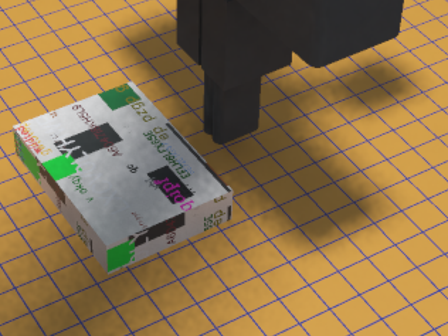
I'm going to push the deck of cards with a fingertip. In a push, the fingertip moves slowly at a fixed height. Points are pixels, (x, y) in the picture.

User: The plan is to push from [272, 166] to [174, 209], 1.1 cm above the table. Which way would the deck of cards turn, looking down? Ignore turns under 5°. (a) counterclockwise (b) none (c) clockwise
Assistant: c
